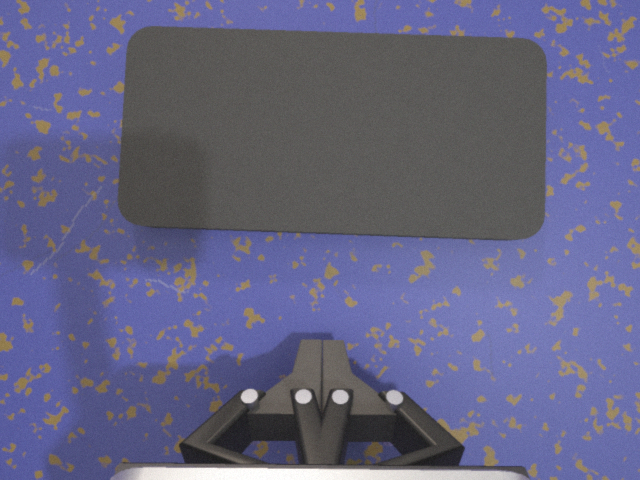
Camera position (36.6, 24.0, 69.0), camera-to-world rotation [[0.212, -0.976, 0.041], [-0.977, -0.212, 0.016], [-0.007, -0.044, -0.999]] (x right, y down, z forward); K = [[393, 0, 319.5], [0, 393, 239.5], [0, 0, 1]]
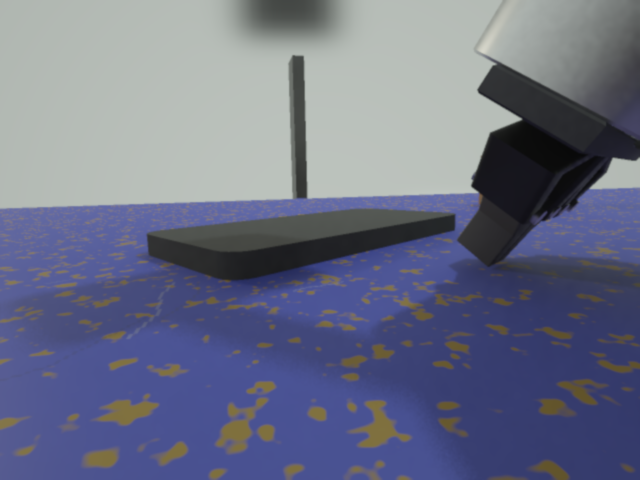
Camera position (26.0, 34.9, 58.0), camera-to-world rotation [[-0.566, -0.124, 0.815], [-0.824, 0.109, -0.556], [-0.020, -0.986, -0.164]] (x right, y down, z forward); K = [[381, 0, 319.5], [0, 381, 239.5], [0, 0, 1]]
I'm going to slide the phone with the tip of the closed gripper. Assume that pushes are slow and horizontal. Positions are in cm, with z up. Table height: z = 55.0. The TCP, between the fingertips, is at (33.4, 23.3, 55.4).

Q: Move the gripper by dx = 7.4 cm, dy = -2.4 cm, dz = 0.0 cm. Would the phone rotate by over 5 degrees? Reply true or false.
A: true
